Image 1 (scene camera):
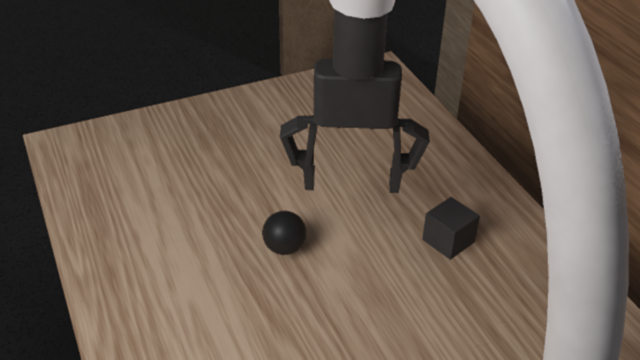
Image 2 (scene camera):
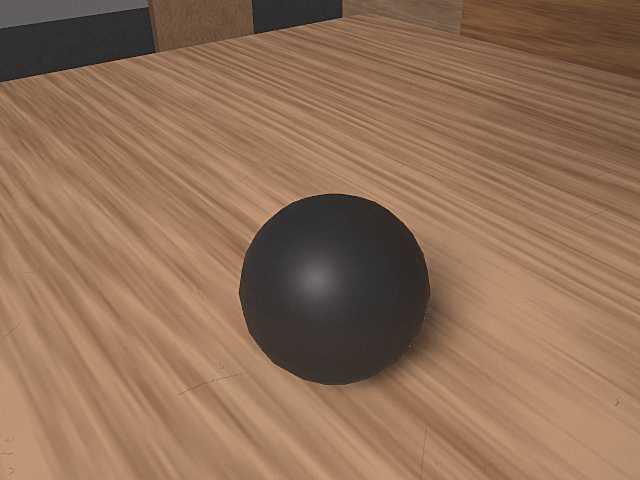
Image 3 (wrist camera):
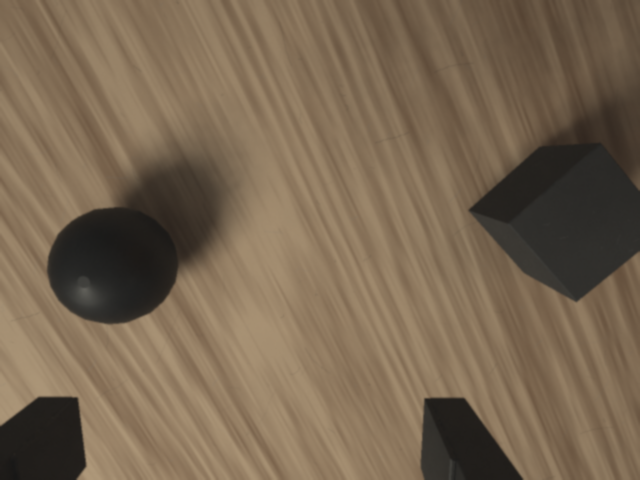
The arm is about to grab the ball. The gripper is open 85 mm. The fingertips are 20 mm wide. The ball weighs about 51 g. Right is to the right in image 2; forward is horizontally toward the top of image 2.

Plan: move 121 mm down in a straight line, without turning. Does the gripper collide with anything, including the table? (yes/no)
yes
